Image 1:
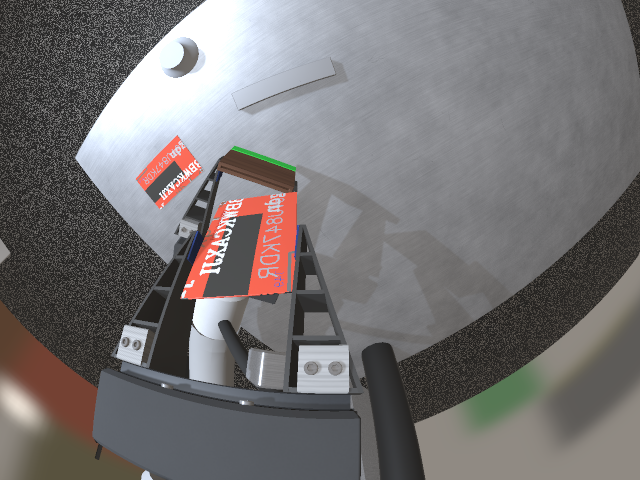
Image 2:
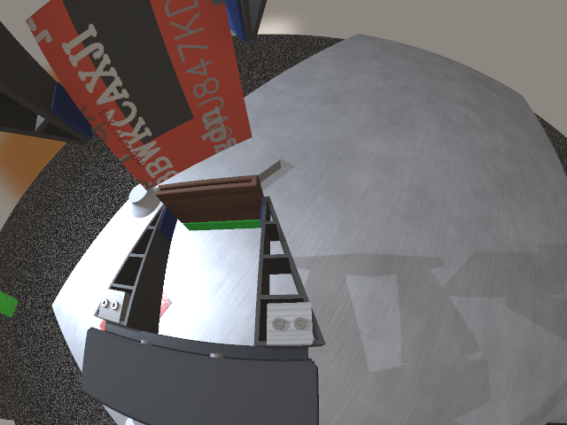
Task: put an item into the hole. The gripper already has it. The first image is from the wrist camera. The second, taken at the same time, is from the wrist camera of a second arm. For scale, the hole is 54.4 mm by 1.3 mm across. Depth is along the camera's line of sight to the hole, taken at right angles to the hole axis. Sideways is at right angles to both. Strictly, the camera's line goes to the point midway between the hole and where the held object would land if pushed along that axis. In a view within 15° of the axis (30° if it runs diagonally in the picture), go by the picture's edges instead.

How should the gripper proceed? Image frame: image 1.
Tilt the item's tail end 2 degrees to the left and 2 degrees nearer to the camera, pivoting on its leading end. Twist it 29 degrees clockwise, as seen from its tail end. Move the item 7 mm to the left and 3 mm nearer to the camera. Then slide it straight in.
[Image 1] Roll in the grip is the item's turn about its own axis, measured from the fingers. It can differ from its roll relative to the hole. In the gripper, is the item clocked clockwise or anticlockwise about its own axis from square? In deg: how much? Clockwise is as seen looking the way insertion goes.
1 degree clockwise
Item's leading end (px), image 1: [257, 197]
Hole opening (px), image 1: [254, 178]
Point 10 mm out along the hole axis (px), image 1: [252, 183]
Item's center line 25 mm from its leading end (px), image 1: [252, 217]
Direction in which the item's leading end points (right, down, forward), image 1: [-0.07, -0.62, 0.78]
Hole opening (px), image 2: [202, 184]
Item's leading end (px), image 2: [198, 162]
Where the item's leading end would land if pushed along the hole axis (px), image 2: [213, 188]
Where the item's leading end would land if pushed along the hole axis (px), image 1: [262, 185]
